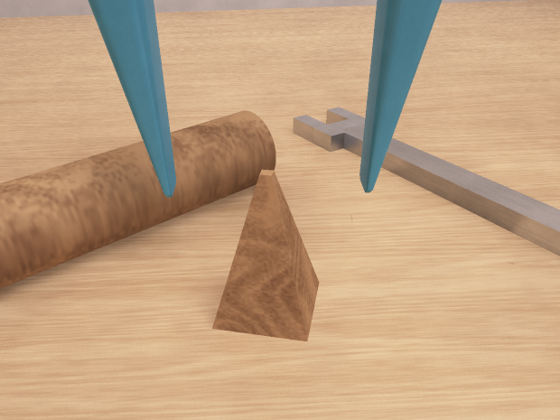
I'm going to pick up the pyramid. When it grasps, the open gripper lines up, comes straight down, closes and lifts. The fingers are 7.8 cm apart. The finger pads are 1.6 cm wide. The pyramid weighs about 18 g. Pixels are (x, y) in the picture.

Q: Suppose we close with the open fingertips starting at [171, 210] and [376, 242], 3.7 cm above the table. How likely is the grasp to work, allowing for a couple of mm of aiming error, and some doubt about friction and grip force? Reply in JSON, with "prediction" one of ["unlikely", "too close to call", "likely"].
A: {"prediction": "likely"}
